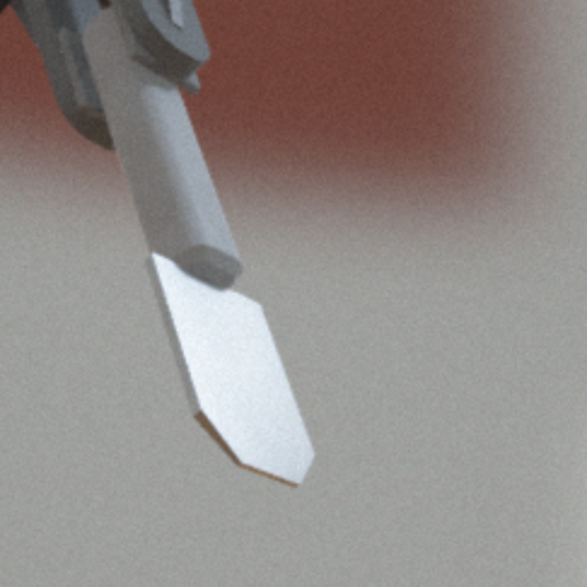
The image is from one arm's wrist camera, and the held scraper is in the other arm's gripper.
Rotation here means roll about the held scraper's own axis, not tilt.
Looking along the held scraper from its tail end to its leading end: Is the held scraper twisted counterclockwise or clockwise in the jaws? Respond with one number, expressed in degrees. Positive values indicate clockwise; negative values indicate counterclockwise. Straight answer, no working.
0
